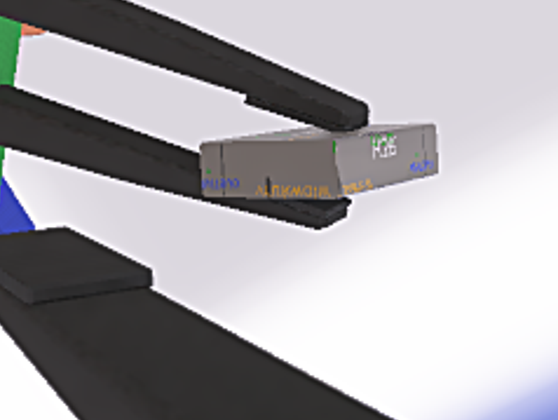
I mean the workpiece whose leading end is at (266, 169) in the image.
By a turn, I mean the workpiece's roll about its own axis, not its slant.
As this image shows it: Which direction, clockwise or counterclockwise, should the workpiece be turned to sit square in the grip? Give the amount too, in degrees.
Clockwise, 19 deg
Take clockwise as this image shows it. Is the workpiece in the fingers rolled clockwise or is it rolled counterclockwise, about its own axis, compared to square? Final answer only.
Counterclockwise
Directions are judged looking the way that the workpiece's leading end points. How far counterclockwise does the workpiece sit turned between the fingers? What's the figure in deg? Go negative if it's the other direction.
-19
